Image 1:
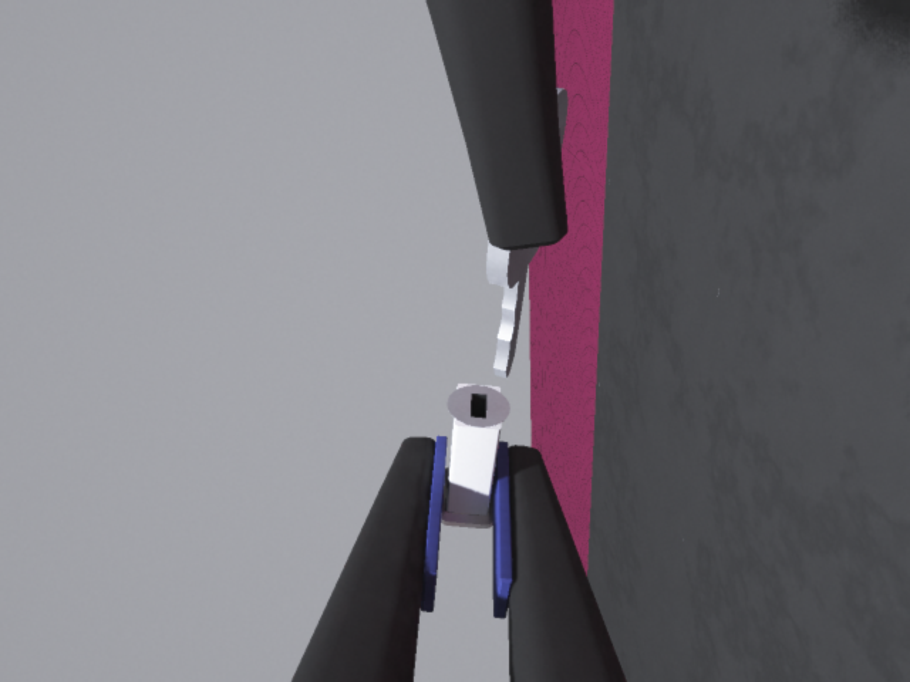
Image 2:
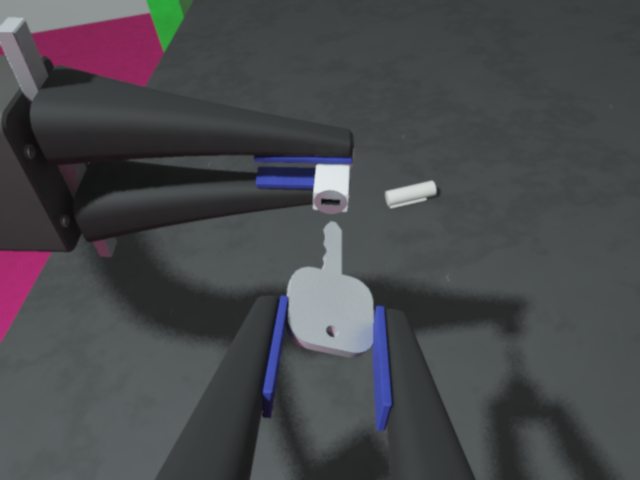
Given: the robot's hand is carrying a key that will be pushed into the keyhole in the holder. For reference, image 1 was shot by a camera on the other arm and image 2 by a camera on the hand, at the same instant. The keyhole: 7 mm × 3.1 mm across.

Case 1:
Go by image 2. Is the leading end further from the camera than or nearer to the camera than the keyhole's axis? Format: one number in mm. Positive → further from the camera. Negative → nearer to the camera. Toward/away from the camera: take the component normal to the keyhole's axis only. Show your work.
Image 2: leading end at (332, 224), keyhole at (330, 202)
Image 1: leading end at (502, 374), keyhole at (478, 405)
Let g be the gap along the axis, d the offset away from image 2's camera, and s the offset to the right in image 2
s ≈ 1.2 mm
In image 2 it looks 7.8 mm out along the axis: 0.7 g + 0.72 d = 7.8
In image 1 it looks 3.7 mm across the axis (right is positive): 1.0 d - 0.06 s = 3.7
Solving: g = 7.3 mm, d = 3.8 mm
=> 3.8

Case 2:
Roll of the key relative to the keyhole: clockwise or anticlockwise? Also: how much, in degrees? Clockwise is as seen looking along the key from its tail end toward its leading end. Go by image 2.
Clockwise, 18 degrees

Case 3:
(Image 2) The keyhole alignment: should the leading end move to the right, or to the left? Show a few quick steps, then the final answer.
Leading end at (332, 224), keyhole at (330, 202)
Gap along the axis ≈ 7.4 mm
Pushed straight in, it lands at (333, 209)
Its miss has a component of 3.2 px to the right
Scale that way ≈ 2.71 px/mm
Offset = 3.2 / 2.71 = 1.2 mm
=> Left

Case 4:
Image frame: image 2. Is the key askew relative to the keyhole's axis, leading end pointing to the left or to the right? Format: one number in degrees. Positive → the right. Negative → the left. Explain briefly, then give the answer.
Leading end at (332, 224)
50 mm back along its center line: (329, 346)
If it were straight, that would be at (323, 346)
The difference has a component of 6.2 px to the right
At about 3.38 px/mm, that's 6.2 / 3.38 = 1.8 mm
Its tail end leans asin(1.8 / 50) = 2° that way, so its leading end points to the left
=> -2

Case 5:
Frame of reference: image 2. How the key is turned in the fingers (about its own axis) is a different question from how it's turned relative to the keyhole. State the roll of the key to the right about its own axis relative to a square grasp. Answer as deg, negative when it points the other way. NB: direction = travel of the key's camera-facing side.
16

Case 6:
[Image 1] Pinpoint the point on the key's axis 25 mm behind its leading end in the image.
(518, 256)

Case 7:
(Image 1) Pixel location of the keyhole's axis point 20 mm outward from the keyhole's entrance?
(489, 321)

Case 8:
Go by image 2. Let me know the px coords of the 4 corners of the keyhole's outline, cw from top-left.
(321, 198), (340, 199), (339, 205), (320, 204)

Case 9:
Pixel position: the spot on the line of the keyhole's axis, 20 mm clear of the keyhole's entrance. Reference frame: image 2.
(327, 243)

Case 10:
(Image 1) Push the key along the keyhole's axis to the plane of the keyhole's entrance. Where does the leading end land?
(498, 403)

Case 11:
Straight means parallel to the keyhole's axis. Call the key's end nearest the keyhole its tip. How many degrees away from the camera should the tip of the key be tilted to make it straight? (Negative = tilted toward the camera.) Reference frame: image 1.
2°
